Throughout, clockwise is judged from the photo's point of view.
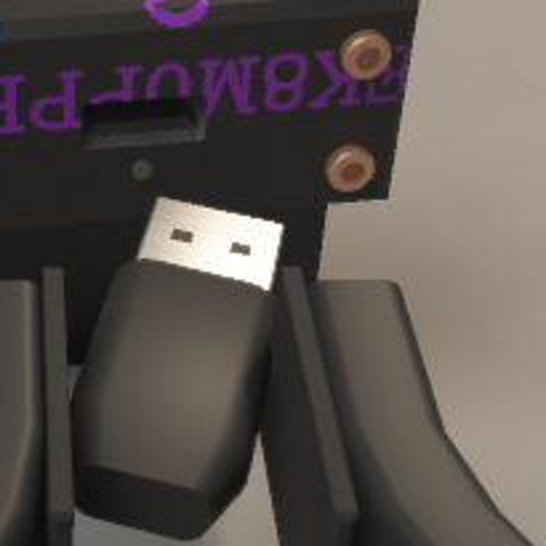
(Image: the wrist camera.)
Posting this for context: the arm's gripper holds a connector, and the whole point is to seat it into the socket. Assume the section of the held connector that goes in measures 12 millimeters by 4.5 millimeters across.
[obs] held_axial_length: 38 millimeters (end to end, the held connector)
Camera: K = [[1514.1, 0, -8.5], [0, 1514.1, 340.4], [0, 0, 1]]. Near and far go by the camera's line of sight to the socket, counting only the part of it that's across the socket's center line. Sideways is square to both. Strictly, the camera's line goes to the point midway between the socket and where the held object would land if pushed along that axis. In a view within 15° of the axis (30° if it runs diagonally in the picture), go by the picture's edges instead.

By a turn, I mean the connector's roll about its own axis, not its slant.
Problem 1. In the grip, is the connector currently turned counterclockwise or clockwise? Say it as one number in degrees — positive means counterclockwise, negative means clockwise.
-6
